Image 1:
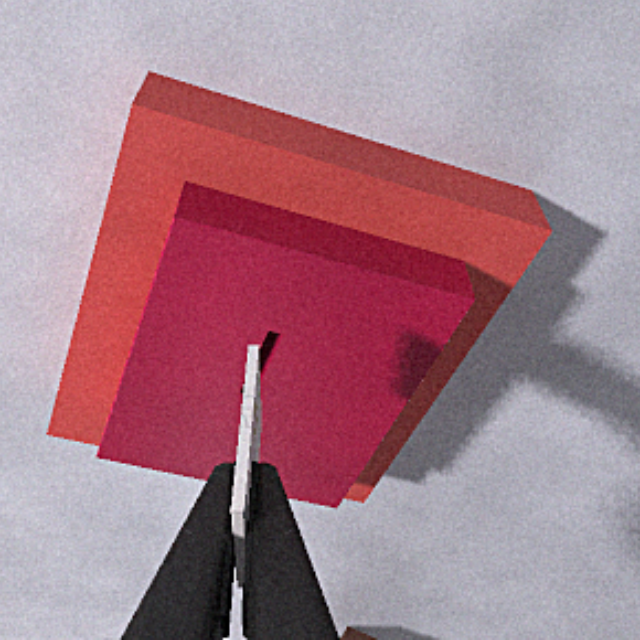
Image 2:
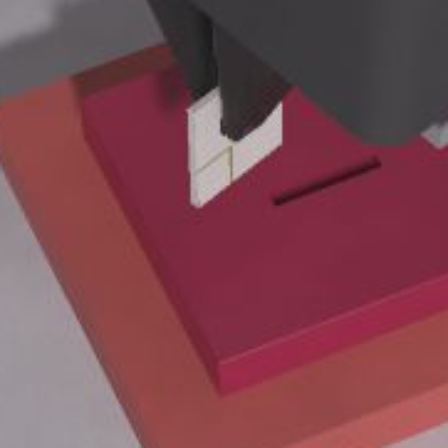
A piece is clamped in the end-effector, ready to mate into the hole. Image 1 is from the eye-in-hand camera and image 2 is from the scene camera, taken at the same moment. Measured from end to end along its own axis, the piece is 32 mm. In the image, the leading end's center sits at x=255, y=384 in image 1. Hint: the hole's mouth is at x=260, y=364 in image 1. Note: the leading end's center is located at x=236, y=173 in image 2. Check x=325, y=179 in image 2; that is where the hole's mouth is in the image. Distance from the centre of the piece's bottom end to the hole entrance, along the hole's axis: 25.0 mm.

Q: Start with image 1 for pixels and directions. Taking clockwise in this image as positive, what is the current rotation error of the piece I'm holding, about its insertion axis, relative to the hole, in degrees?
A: -19°
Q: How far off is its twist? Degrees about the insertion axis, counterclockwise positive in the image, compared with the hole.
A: +19
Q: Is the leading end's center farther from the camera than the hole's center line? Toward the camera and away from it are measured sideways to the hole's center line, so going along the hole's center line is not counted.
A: No
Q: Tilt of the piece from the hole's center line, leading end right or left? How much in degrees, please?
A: 0 deg
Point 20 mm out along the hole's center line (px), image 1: x=254, y=436
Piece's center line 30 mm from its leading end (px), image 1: x=241, y=538
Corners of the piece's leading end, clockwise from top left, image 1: x=248, y=344, x=259, y=345, x=261, y=420, x=252, y=420
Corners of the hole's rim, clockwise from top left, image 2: x=267, y=193, x=374, y=152, x=382, y=166, x=275, y=206
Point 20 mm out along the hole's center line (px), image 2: x=327, y=124
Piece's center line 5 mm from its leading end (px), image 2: x=236, y=158
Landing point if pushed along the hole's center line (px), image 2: x=237, y=241
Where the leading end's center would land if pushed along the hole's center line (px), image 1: x=263, y=295
